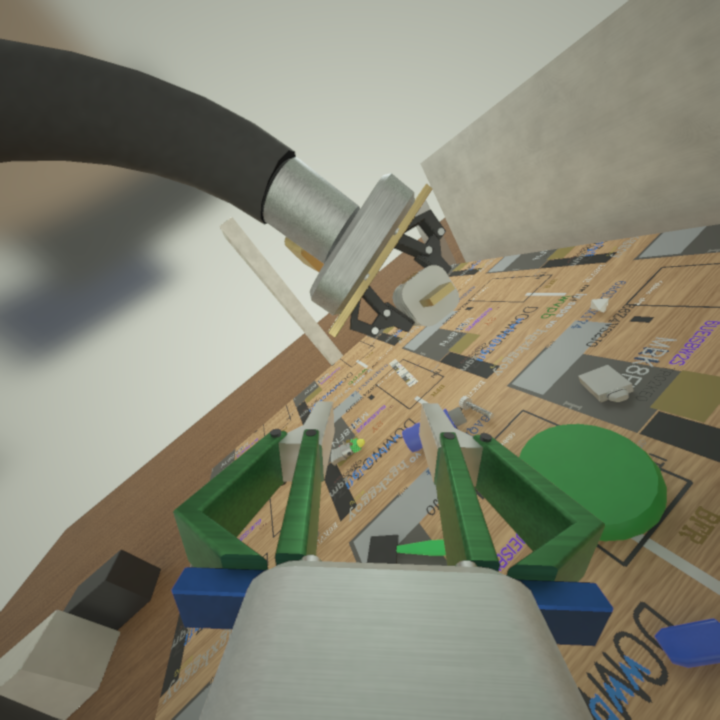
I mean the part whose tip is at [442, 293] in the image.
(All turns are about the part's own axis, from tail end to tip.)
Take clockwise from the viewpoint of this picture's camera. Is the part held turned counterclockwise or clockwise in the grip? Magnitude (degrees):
18 degrees clockwise

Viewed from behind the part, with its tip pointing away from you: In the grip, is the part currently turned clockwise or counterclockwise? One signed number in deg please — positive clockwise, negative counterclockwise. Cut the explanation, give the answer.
-18

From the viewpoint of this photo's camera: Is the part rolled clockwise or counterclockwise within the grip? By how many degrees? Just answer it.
18 degrees clockwise

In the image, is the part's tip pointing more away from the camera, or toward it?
toward
